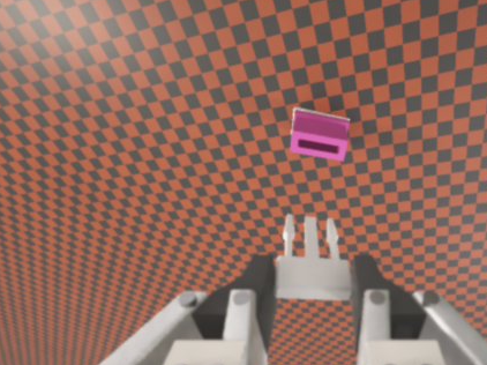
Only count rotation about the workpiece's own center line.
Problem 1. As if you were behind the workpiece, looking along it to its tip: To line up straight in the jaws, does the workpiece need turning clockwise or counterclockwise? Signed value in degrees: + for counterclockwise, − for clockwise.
11
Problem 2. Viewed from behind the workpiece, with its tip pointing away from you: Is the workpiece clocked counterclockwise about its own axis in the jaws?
no
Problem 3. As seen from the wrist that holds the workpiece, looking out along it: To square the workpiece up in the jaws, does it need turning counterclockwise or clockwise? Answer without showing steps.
counterclockwise
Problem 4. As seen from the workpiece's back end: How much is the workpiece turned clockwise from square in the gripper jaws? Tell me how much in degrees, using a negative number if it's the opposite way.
11
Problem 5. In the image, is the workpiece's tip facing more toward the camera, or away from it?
away
